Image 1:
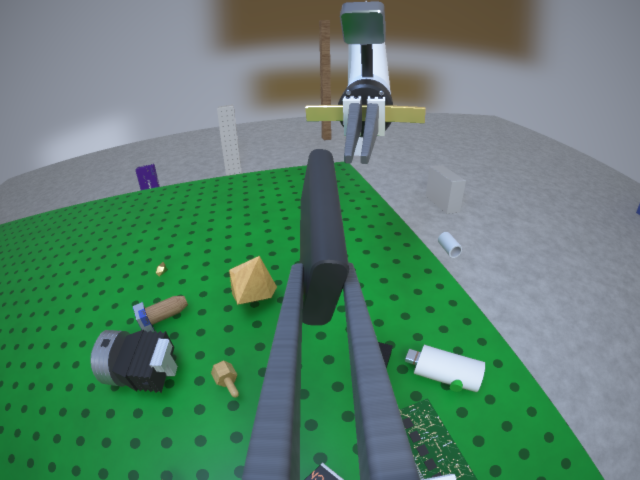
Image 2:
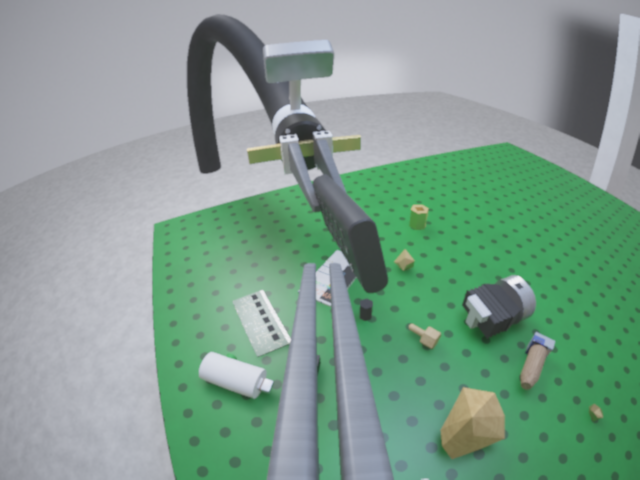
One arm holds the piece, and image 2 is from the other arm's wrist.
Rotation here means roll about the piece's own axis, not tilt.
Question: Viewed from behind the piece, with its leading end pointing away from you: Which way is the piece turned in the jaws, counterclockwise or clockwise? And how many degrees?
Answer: 12° clockwise
